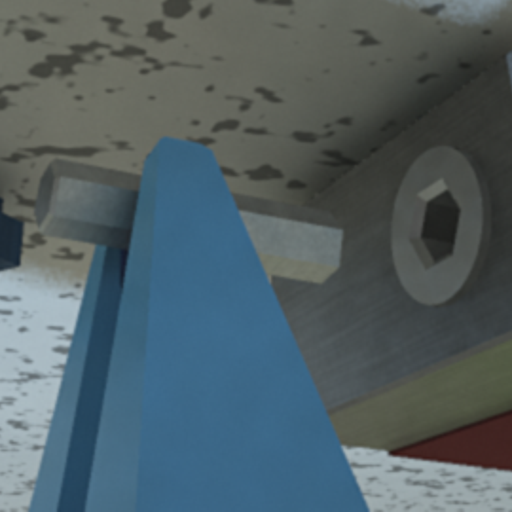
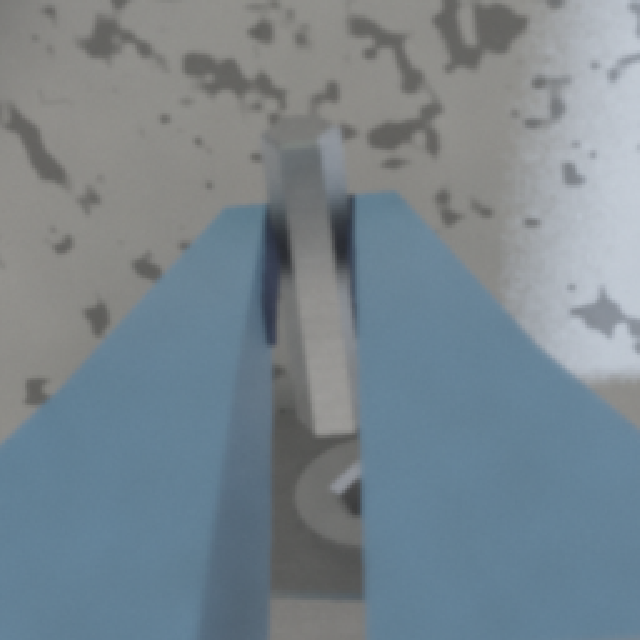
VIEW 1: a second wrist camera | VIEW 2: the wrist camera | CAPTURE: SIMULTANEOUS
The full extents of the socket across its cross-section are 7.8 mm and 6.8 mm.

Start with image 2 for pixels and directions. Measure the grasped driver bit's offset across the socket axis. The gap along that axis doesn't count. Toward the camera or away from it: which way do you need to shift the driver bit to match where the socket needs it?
Away
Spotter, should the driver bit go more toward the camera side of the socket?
No
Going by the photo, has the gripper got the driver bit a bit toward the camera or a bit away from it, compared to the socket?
A bit toward the camera, 3.2 mm.
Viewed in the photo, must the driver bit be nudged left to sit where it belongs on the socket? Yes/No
No
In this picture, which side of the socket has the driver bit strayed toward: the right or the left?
It has strayed toward the left.
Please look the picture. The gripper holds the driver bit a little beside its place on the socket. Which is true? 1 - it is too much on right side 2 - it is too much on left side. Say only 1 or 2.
2
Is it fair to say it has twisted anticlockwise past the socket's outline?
Yes
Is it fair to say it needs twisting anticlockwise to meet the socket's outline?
No
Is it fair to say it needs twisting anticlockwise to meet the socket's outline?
No
